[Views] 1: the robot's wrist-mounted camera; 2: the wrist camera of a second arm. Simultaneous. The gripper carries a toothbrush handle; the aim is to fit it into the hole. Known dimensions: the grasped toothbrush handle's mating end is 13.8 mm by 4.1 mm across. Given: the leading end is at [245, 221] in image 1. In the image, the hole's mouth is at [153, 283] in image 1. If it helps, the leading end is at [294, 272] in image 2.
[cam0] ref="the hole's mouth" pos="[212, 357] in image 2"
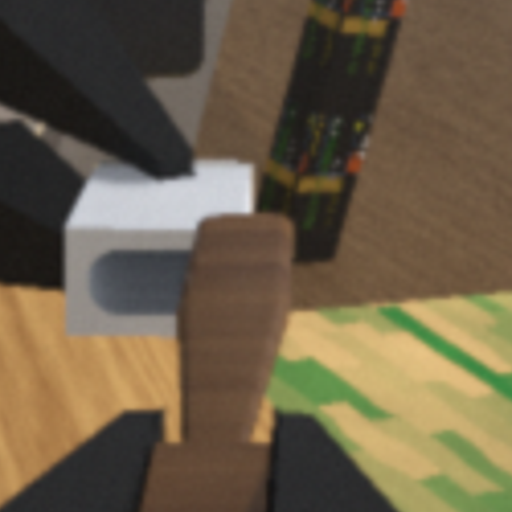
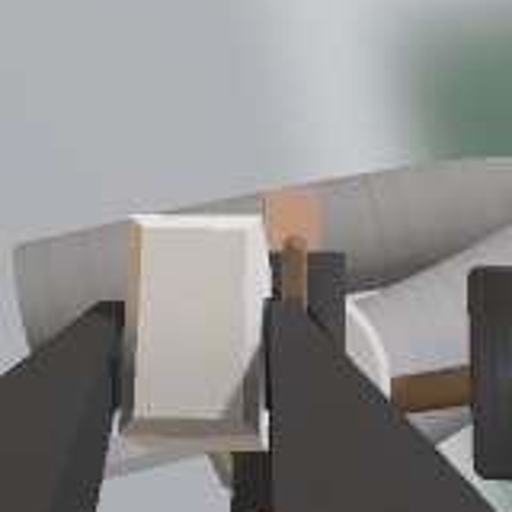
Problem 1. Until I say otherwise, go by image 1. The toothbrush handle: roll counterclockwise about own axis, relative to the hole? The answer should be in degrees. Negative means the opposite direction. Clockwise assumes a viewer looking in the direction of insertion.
+1
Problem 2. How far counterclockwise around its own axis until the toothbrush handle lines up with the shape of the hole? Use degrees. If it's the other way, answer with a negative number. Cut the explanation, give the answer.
-1
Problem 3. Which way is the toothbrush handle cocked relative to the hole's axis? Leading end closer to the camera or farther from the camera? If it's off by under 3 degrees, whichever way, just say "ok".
ok
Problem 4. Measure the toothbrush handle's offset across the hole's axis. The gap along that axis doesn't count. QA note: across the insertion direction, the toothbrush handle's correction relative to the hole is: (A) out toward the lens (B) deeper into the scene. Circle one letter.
B
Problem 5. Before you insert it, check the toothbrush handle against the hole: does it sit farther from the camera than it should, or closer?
Closer
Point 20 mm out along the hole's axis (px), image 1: [140, 329]
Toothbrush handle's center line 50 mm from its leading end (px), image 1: [228, 344]
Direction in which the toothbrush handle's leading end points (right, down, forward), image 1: [0.02, -0.16, 0.99]
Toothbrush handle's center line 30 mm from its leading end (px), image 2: [295, 300]
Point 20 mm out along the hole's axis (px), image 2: [220, 370]
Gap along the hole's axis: 8.1 mm
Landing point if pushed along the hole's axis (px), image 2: [294, 264]
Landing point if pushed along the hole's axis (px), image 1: [247, 205]
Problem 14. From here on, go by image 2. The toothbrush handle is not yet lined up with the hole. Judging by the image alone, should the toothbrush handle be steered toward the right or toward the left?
Toward the left
